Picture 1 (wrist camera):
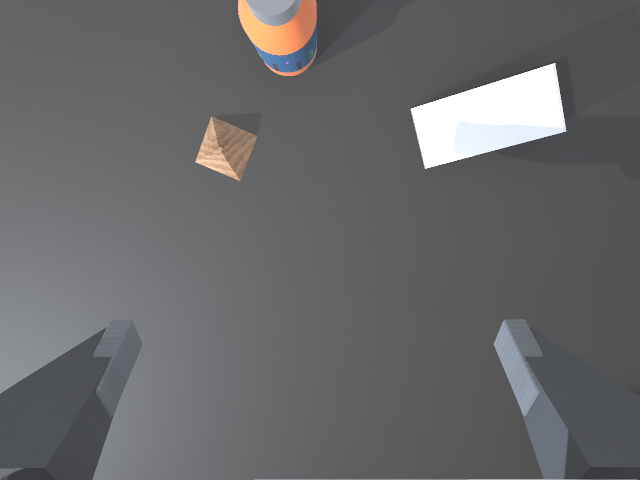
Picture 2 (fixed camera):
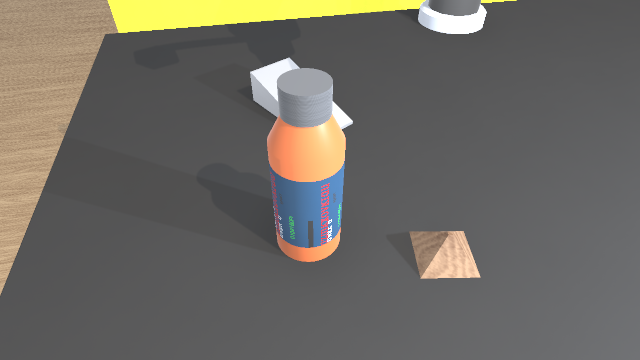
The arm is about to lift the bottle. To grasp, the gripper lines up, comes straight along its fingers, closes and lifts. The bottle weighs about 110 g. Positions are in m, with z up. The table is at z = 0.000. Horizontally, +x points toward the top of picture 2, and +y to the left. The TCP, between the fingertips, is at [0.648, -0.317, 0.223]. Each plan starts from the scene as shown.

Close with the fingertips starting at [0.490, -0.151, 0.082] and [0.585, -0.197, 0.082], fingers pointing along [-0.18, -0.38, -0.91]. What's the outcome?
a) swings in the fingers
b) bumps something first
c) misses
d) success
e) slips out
b

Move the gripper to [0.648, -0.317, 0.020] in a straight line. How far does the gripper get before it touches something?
All the way

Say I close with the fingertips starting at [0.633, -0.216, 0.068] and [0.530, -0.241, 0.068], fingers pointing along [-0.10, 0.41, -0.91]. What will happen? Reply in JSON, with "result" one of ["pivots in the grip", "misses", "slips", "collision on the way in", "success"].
{"result": "slips"}

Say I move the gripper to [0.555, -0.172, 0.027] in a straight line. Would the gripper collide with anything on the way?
Yes

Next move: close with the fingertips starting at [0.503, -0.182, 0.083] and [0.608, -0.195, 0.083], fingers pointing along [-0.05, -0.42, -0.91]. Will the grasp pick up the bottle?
No.

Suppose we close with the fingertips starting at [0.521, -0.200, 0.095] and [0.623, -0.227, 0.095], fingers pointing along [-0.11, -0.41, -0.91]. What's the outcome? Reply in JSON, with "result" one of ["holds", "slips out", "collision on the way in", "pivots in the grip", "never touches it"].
{"result": "holds"}

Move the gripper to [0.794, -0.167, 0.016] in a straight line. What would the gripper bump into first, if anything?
The solid steel wedge

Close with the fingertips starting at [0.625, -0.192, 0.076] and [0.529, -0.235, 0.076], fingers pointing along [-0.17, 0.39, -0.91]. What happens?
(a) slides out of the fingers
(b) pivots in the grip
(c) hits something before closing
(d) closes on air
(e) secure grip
e

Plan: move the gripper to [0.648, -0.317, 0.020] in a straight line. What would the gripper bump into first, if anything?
Nothing
